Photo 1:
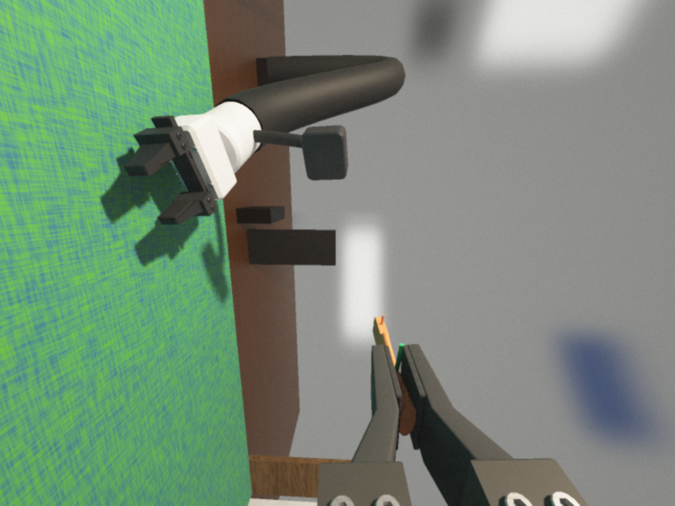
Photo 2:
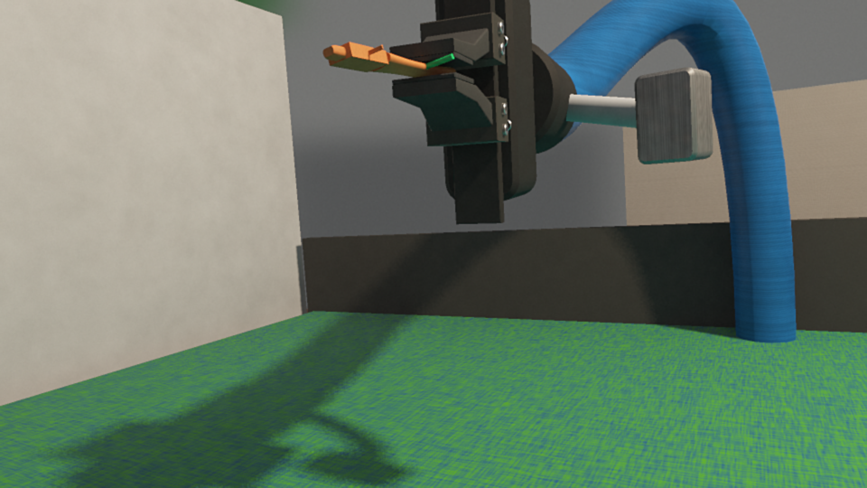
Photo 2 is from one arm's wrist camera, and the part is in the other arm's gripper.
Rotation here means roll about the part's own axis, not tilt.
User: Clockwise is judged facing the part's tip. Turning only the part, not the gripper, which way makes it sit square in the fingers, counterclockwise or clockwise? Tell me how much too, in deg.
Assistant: Clockwise, 11°
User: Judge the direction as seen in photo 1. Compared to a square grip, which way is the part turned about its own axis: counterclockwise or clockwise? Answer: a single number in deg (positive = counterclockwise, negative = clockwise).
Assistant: -11
